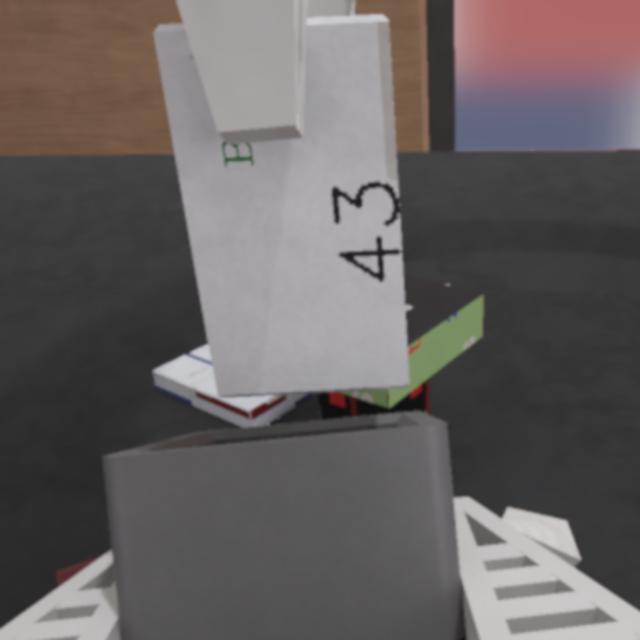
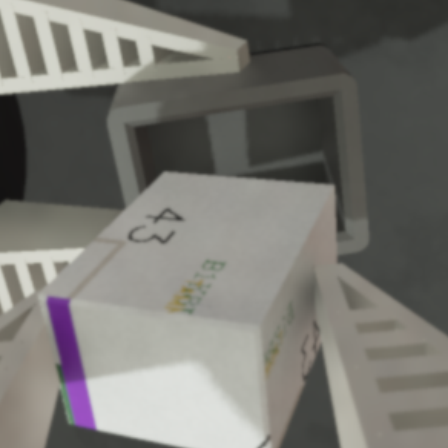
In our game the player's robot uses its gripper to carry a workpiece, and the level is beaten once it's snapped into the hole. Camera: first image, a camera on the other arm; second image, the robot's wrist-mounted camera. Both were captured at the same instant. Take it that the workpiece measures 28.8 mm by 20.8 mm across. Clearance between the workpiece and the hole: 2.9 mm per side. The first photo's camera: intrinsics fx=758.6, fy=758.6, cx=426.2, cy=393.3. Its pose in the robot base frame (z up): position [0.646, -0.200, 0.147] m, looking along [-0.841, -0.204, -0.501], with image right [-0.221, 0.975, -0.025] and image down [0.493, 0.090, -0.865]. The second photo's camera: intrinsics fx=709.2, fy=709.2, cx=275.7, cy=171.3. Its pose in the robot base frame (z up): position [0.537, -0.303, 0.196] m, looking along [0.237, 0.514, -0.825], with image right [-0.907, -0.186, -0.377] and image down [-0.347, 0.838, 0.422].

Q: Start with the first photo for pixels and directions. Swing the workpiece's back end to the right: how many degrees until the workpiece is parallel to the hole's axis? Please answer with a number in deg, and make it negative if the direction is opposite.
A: 1

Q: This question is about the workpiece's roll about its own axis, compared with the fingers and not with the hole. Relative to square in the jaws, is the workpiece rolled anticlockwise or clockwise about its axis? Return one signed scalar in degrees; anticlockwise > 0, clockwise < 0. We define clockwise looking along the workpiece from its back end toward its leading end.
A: 0

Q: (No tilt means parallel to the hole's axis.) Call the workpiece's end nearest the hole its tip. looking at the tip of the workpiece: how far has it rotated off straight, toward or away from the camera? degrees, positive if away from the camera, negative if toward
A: +24°

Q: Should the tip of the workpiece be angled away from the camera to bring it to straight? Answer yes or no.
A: no

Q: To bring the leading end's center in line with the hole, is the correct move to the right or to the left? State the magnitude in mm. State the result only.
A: 4.6 mm left

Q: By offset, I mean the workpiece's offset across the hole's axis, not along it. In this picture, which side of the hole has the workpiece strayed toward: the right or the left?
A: It has strayed toward the right.

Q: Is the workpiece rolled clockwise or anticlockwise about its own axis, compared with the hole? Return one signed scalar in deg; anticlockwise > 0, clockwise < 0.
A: -3

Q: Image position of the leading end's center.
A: [323, 346]

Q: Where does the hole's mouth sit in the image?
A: [295, 429]

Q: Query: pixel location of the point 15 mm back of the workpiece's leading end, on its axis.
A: [311, 227]

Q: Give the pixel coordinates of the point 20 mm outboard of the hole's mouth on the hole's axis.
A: [280, 271]

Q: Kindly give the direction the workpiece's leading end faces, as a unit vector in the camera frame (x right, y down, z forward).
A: [0.04, 0.90, 0.43]

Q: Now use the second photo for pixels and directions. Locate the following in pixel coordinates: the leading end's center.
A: [252, 233]

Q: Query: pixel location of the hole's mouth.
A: [245, 184]

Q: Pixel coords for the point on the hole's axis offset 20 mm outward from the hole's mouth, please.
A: [256, 236]

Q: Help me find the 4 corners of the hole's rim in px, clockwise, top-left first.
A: [133, 128], [334, 97], [347, 234], [162, 265]

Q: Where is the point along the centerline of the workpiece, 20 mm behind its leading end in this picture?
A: [206, 302]

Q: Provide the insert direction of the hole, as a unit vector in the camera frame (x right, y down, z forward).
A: [-0.12, -0.38, 0.92]

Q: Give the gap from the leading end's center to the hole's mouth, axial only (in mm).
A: 10.1

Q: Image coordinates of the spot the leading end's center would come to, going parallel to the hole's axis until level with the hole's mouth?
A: [247, 207]

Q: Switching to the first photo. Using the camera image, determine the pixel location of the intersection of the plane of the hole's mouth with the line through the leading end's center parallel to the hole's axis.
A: [331, 425]

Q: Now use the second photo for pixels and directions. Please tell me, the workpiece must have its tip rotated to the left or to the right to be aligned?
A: To the left.

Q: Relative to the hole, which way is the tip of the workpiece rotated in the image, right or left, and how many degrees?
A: Right, 25 degrees
